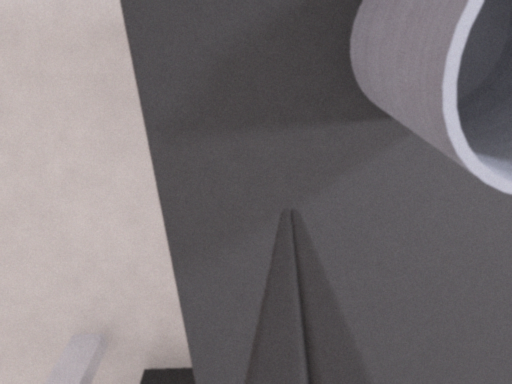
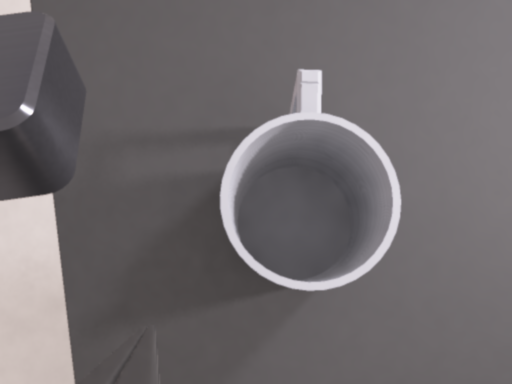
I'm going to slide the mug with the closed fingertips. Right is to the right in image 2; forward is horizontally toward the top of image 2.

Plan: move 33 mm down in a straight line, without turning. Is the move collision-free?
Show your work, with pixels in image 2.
Path of the gripper's tip: [149, 329] to [164, 321]
Height above the table: 99 mm to 66 mm
Nothing is in the way.
Answer: Yes
